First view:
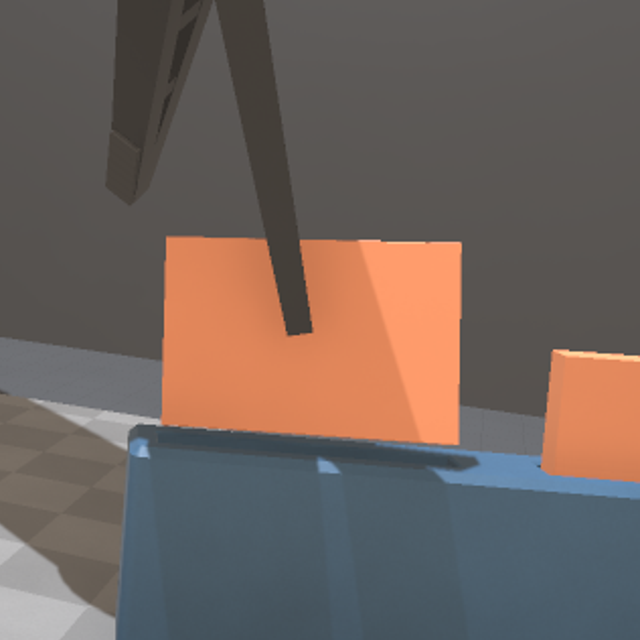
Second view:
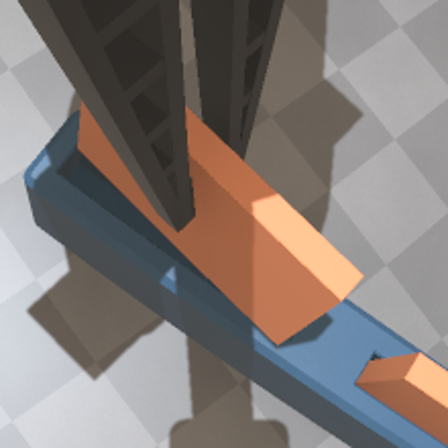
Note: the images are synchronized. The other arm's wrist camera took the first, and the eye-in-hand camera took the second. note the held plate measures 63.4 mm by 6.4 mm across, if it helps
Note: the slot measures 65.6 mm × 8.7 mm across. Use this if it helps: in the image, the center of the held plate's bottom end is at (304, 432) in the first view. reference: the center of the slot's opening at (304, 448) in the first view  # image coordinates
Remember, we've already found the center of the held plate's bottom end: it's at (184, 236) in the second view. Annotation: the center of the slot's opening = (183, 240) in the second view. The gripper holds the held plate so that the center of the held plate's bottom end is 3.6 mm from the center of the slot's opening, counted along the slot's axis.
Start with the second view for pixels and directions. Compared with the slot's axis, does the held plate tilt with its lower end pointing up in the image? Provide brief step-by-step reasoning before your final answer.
Lower end at (184, 236)
30 mm back along its center line: (208, 189)
If it were straight, that would be at (204, 205)
The difference has a component of 16.5 px up in the image
At about 5.13 px/mm, that's 16.5 / 5.13 = 3.2 mm
Its upper end leans asin(3.2 / 30) = 6° that way, so its lower end points down in the image
Answer: No

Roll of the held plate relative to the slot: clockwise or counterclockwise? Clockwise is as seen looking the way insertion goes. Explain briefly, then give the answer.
Across its lower end, its midline runs from (87, 139) to (286, 335)
Matched to the slot, that would run from (71, 155) to (301, 317)
So it's rolled about 10° clockwise
Answer: Clockwise

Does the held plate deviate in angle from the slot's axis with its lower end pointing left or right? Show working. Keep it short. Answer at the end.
Lower end at (184, 236)
30 mm back along its center line: (208, 189)
If it were straight, that would be at (204, 205)
The difference has a component of 4.2 px right
At about 5.24 px/mm, that's 4.2 / 5.24 = 0.8 mm
Its upper end leans asin(0.8 / 30) = 2° that way, so its lower end points left
Answer: Left
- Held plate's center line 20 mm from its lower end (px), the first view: (306, 343)
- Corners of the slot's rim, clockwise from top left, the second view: (80, 142), (310, 308), (290, 338), (57, 171)
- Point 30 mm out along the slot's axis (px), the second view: (203, 210)
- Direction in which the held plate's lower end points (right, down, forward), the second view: [-0.18, 0.41, 0.90]
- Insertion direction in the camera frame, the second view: [-0.16, 0.31, 0.94]
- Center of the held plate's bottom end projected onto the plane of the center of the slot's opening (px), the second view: (182, 239)
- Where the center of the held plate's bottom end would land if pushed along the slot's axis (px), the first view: (302, 448)
